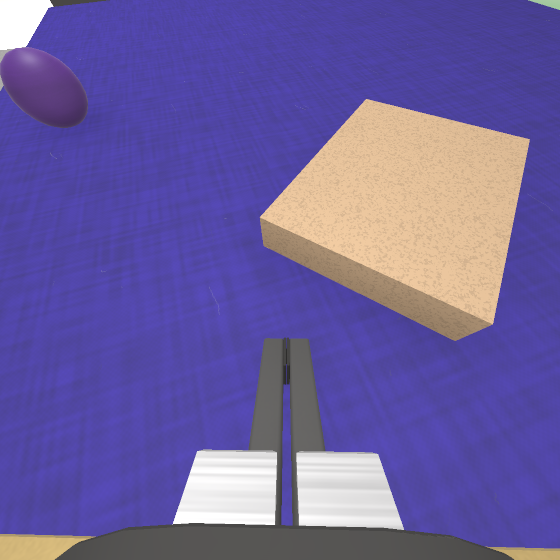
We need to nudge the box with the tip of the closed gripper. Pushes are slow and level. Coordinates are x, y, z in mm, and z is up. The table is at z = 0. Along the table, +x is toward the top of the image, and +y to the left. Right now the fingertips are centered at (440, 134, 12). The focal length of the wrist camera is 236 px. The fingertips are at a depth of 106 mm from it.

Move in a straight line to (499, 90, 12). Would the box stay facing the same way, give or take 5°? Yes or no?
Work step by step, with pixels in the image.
The push goes from (286, 346) to (362, 241).
In the image, it goes mostly up.
The center of mass is at (400, 191).
The push's line passes through the center of mass.
Pushing up, through the center of mass, slides it with almost no turn.
Answer: Yes

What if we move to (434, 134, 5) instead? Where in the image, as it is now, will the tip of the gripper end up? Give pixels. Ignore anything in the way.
(286, 364)

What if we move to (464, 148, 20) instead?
(256, 292)

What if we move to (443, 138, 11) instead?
(276, 340)
